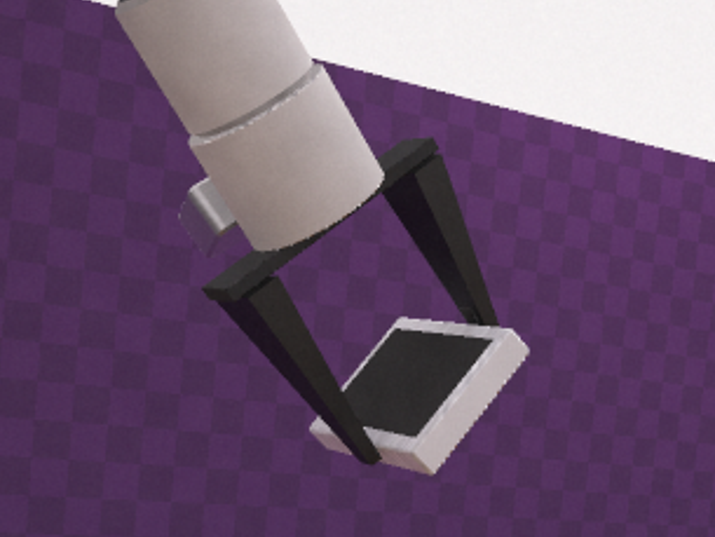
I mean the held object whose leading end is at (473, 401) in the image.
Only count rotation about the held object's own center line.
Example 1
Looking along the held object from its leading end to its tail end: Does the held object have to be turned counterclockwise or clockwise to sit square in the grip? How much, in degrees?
Clockwise, 12°
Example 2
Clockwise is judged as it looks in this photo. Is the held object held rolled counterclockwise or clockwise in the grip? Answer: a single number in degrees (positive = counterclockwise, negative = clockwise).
12
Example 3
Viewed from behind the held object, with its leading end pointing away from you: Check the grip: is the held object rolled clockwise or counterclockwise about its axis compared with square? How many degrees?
Clockwise, 12°
